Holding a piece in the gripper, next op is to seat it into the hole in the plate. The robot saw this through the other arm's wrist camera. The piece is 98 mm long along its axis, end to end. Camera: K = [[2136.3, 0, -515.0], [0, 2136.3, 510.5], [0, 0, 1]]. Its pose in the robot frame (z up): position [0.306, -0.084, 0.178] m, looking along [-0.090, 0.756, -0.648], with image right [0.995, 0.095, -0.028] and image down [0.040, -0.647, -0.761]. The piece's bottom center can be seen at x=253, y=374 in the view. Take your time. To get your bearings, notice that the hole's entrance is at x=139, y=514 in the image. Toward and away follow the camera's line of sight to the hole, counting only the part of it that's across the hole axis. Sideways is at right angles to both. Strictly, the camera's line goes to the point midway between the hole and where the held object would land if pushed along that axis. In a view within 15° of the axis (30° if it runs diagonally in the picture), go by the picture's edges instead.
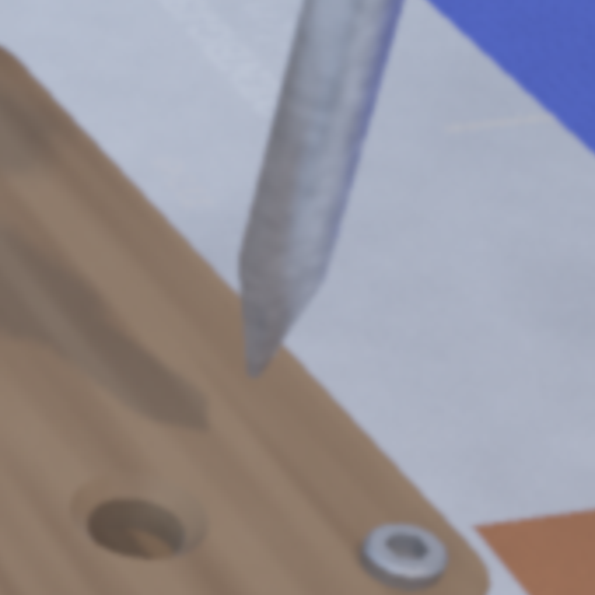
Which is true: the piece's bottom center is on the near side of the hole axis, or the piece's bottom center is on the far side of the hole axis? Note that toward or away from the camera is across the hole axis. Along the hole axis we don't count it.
far side
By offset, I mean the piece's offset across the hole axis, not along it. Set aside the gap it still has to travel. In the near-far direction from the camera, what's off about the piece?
It's too far from the camera.
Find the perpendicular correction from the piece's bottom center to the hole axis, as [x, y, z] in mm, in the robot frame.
[-7.7, -7.8, 0.0]
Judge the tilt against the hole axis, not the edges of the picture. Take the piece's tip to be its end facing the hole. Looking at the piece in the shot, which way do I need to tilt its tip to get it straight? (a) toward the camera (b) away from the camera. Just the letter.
b
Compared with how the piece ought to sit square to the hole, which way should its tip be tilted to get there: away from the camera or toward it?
Away from the camera
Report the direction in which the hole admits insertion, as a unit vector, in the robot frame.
[0.00, 0.00, -1.00]
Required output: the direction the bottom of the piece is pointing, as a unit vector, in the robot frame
[-0.02, -0.04, -1.00]
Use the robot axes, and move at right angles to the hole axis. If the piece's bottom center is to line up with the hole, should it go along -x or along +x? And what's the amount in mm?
8 mm -x
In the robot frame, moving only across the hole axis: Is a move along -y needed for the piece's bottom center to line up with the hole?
yes
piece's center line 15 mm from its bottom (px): x=304, y=182
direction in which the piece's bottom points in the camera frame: [0.00, 0.79, 0.62]
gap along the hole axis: 6 mm
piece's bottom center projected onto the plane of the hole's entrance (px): x=235, y=447
